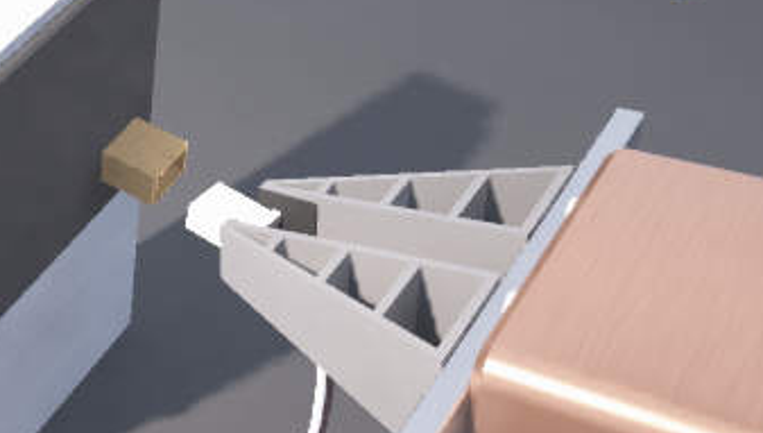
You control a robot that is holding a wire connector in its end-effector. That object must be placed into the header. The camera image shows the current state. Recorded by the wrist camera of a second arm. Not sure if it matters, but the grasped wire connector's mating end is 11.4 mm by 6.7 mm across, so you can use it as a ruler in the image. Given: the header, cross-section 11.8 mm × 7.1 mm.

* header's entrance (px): [170, 174]
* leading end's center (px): [201, 204]
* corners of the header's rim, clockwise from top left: [185, 149], [183, 170], [156, 200], [158, 179]
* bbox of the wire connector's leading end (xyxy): [185, 181, 218, 226]
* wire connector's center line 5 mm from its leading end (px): [219, 214]
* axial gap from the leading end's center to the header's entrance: 9.3 mm
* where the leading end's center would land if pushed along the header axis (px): [167, 186]
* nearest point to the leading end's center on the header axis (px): [205, 191]
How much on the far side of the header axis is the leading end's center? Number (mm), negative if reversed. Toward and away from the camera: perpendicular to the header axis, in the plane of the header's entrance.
1.8
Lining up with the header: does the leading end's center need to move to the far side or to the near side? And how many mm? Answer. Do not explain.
near side, 1.8 mm
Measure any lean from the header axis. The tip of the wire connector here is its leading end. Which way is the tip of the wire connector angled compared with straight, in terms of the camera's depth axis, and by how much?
Away from the camera, 5°
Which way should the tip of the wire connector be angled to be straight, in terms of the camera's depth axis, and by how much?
Toward the camera, 5°
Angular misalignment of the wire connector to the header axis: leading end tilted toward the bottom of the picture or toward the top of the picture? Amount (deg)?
up, 3°
